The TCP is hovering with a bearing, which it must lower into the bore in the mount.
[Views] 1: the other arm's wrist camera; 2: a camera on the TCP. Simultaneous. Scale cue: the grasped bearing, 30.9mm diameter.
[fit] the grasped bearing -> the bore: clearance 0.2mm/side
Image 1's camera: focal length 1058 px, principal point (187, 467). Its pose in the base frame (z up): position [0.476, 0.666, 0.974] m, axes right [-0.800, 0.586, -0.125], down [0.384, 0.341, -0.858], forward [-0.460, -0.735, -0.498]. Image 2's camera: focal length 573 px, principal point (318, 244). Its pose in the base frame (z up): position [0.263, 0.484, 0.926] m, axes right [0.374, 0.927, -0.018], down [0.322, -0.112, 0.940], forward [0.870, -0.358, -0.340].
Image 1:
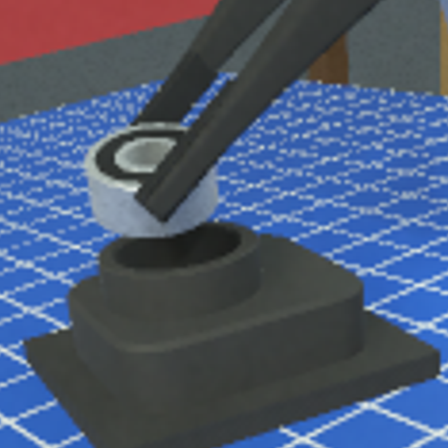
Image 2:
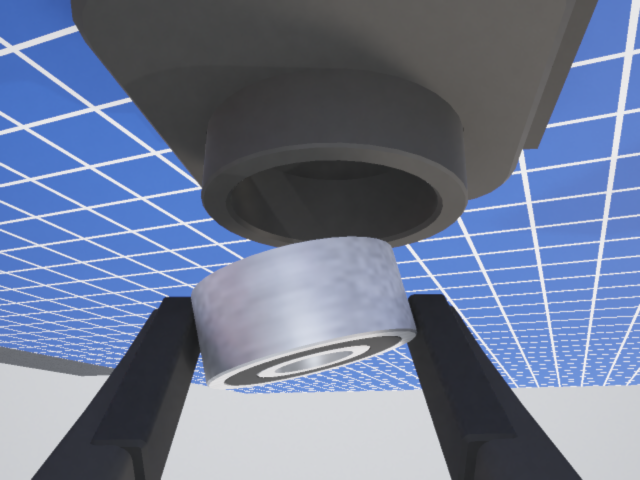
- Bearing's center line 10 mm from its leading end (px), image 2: (309, 341)
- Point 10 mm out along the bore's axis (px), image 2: (333, 274)
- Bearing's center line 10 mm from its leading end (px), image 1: (150, 165)
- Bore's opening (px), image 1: (176, 246)
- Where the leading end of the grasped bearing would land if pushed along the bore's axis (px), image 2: (295, 217)
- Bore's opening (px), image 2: (333, 211)
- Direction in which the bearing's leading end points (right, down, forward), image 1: [0.08, 0.71, 0.70]
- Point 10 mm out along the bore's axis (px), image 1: (171, 205)
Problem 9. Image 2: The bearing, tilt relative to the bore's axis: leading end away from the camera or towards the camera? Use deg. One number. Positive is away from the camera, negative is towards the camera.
-1
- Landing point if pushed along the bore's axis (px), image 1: (160, 241)
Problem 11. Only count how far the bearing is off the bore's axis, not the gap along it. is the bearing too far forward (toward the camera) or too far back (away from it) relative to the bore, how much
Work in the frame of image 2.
too far back, 2.9 mm
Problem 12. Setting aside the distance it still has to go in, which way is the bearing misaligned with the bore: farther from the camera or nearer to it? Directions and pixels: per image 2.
Farther
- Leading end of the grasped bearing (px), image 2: (293, 277)
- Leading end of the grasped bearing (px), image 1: (155, 202)
